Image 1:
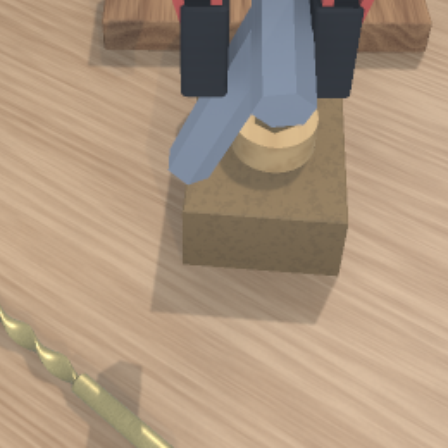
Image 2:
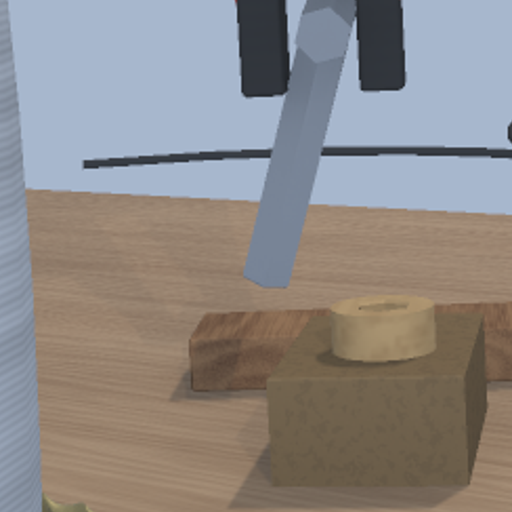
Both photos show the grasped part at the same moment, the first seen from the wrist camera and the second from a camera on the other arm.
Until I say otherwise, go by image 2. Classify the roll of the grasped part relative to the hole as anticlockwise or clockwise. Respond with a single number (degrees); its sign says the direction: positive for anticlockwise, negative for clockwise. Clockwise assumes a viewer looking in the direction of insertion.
+4.5

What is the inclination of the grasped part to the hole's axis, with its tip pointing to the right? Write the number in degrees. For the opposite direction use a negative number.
-16.1

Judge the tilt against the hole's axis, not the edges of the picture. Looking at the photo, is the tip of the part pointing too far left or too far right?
It's pointing too far left.

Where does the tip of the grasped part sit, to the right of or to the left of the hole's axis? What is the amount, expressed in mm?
20 mm left
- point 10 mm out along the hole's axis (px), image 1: (278, 81)

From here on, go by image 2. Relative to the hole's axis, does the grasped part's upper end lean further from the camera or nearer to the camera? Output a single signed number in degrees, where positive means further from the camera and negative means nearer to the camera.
-12.7

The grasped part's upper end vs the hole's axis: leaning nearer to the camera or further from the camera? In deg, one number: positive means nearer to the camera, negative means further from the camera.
+12.7
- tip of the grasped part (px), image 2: (266, 278)
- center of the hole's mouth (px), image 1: (275, 114)
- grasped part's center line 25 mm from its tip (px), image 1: (231, 95)
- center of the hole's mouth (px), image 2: (382, 305)
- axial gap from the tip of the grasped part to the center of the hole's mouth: 10 mm
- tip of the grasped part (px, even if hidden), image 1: (188, 164)

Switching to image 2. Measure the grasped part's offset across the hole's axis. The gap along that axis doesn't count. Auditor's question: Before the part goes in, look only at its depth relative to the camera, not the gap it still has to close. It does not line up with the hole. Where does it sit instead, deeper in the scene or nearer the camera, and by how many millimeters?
Nearer the camera, 21 mm
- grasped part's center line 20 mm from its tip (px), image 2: (292, 169)
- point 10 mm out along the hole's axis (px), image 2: (379, 250)
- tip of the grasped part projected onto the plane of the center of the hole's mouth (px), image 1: (188, 197)
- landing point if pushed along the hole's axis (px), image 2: (269, 336)
